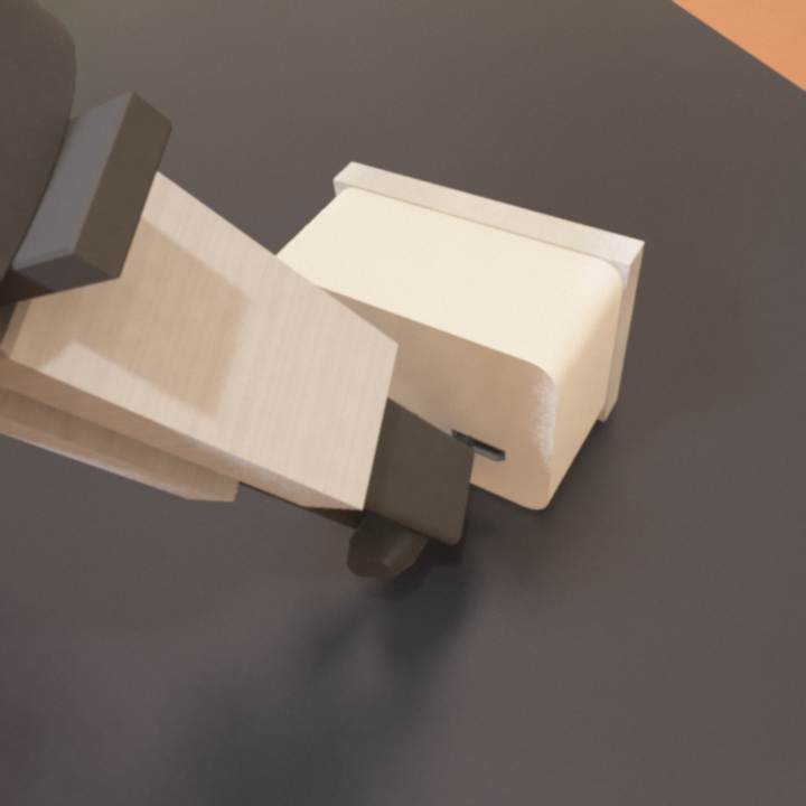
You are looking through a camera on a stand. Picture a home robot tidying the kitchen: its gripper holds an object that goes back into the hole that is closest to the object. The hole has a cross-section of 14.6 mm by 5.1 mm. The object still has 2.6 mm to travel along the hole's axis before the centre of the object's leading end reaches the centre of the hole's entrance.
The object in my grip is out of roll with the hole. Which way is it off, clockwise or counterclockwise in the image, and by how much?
Counterclockwise, by 24°.
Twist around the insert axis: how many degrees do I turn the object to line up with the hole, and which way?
24°, clockwise
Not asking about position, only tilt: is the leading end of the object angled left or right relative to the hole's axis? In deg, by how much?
Left, 2°
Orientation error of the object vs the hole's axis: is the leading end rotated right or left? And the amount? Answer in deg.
Left, 2°
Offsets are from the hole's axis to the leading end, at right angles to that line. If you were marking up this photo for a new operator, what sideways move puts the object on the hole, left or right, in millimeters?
Right, 6 mm
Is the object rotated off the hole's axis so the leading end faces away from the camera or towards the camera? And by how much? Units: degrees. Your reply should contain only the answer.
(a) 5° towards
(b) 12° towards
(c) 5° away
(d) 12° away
d
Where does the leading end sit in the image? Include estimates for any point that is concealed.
[451, 442]
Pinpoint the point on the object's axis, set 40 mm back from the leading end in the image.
[380, 551]
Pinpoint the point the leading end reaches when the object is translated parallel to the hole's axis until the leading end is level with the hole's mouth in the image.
[456, 435]
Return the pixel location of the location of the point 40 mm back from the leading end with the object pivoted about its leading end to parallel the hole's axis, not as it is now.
[368, 562]
